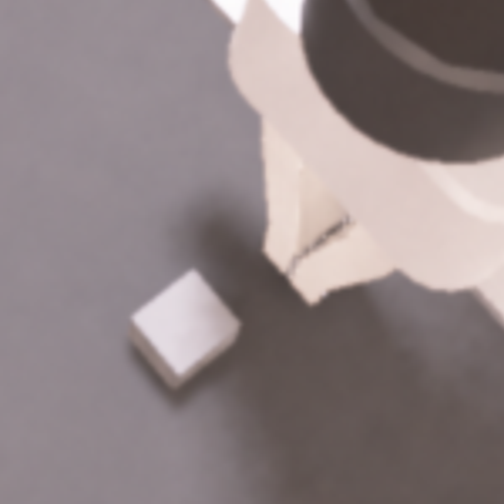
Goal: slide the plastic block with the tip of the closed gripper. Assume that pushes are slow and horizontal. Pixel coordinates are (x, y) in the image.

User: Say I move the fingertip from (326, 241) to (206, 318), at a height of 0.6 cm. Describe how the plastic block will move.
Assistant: It slides along with almost no turn.
